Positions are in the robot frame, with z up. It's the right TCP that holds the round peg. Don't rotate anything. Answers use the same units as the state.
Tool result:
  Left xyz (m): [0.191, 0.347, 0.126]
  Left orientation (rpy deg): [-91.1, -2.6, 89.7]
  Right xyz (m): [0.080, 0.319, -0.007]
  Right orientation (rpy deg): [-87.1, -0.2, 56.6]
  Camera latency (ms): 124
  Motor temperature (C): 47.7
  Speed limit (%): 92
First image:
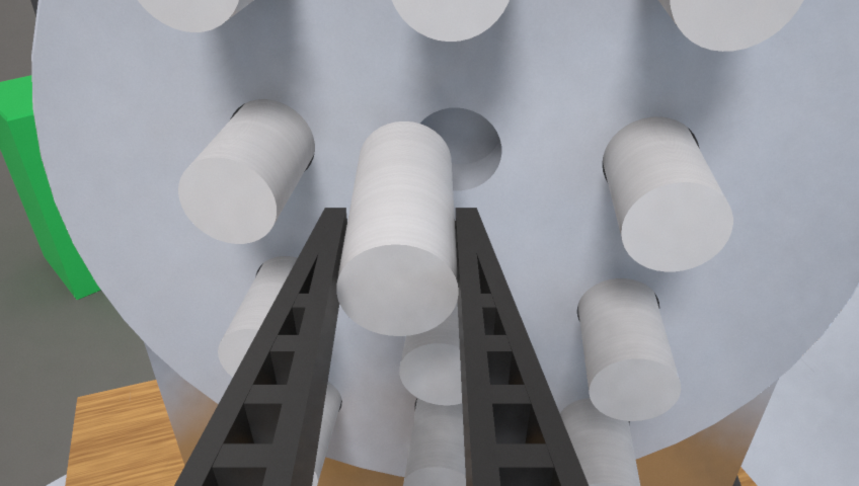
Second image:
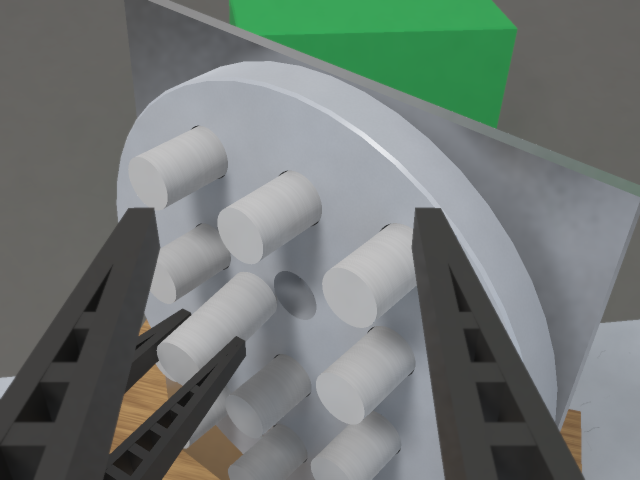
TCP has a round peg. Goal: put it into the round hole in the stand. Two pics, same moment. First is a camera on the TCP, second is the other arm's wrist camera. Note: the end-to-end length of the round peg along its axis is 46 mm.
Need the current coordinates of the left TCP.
[0.191, 0.347, 0.126]
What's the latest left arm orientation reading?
[-91.1, -2.6, 89.7]
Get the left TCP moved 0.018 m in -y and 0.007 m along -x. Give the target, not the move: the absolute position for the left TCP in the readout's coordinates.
[0.184, 0.329, 0.126]
